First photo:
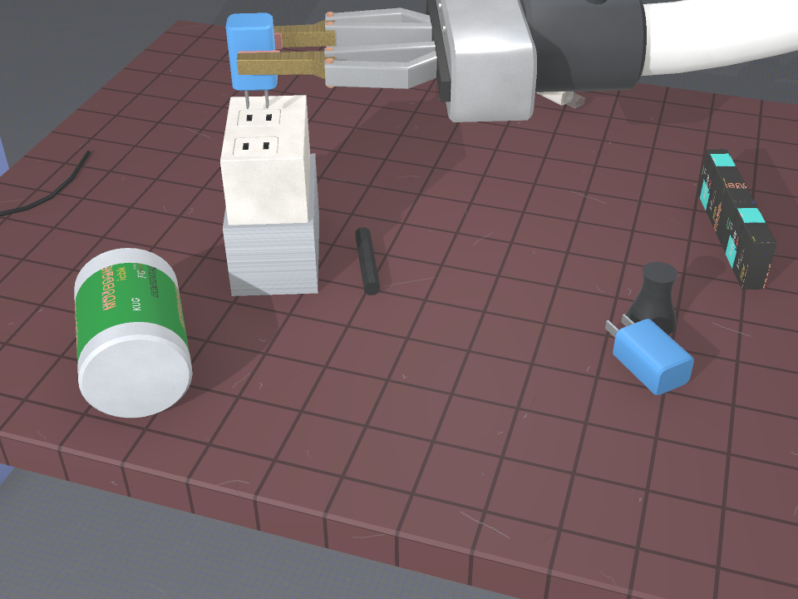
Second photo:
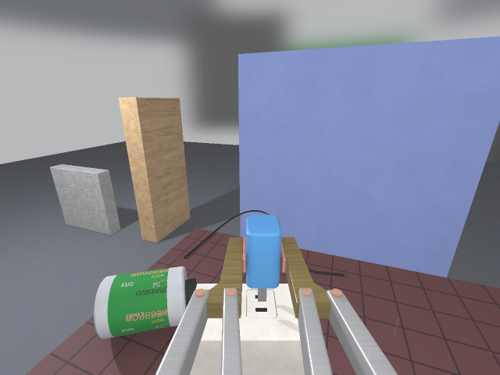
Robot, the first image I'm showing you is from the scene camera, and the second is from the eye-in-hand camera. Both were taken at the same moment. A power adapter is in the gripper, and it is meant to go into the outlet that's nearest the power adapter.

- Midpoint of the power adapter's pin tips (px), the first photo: (257, 106)
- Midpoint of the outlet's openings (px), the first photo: (259, 117)
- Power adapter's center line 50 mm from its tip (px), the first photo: (250, 34)
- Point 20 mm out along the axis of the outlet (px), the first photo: (256, 90)
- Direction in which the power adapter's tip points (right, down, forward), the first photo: [0.00, 0.78, 0.63]
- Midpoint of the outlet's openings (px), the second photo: (260, 302)
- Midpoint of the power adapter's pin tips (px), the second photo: (261, 294)
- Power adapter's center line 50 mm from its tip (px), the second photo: (262, 235)
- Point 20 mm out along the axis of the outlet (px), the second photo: (261, 281)
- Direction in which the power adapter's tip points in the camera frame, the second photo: [0.00, 0.94, 0.34]
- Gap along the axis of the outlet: 8 mm
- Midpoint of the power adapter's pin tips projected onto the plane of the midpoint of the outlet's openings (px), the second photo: (261, 302)
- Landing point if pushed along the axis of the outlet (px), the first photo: (258, 117)
